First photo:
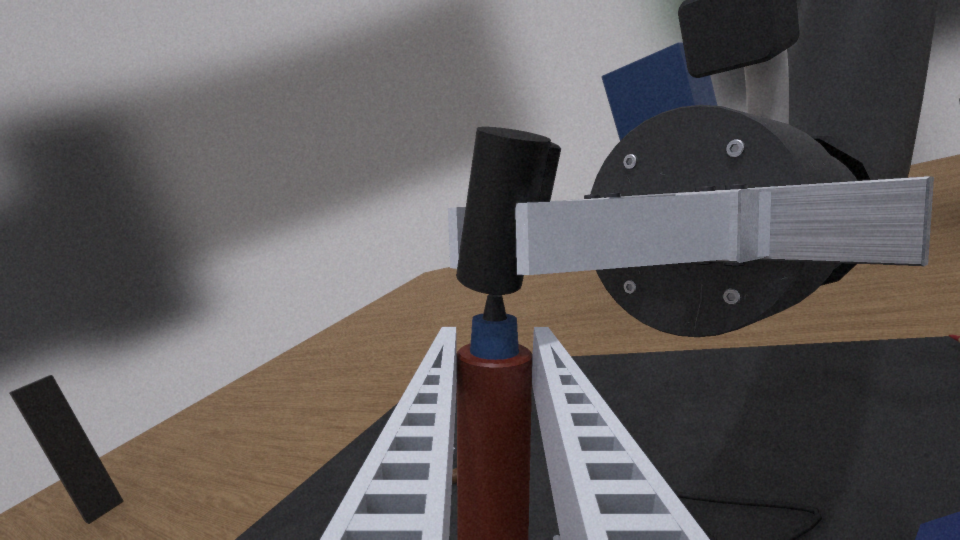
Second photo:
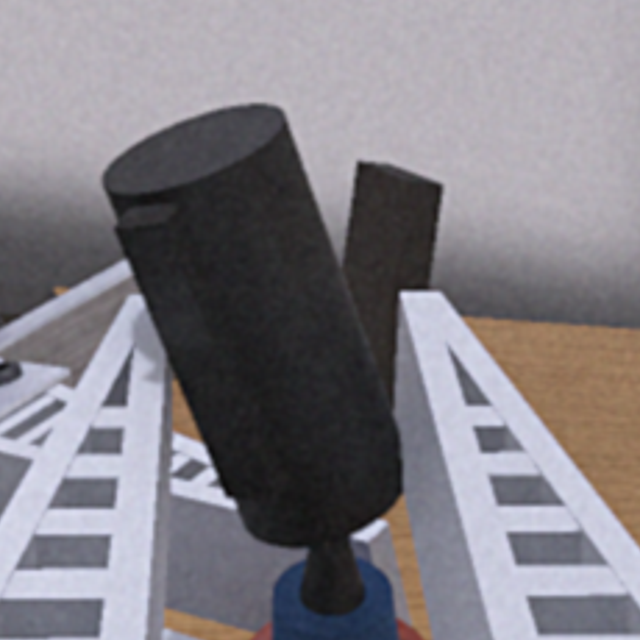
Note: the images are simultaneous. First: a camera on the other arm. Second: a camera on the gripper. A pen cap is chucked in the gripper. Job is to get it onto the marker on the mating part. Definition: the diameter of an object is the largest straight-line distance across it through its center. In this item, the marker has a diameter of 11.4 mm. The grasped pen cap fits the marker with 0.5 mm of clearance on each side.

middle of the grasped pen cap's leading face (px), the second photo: (326, 491)
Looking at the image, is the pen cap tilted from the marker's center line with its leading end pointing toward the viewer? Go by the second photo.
yes
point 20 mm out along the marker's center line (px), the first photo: (495, 207)
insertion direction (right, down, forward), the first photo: [0.00, 0.99, 0.17]
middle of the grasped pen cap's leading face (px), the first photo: (488, 280)
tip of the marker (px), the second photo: (329, 542)
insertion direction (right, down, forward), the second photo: [0.07, 0.93, 0.37]
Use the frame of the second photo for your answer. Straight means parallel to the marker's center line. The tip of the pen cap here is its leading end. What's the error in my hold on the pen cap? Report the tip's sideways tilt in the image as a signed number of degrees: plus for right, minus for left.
15.6°
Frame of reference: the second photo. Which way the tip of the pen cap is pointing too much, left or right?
It points too much to the right.
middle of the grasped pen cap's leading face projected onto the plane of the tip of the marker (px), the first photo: (488, 296)
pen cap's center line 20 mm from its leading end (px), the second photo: (246, 285)
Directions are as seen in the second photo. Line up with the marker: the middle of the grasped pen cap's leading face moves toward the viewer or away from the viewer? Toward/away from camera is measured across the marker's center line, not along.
toward
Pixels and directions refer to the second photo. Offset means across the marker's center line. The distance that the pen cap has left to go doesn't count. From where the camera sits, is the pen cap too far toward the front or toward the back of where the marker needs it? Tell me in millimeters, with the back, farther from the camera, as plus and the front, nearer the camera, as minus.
+1.8 mm
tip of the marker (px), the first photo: (494, 295)
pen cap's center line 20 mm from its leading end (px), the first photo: (503, 194)
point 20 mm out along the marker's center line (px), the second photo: (318, 331)
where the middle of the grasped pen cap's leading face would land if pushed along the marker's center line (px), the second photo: (328, 528)
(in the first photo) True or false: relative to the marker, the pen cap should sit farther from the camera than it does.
True
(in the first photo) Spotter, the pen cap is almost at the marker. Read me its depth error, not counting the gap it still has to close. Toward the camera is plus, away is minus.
+1.2 mm
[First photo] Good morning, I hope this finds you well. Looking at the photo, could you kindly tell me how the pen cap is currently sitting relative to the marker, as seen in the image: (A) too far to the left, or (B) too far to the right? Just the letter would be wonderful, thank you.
A
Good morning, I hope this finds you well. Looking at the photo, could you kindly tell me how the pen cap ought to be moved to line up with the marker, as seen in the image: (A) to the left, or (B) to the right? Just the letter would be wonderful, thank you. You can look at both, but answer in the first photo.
B
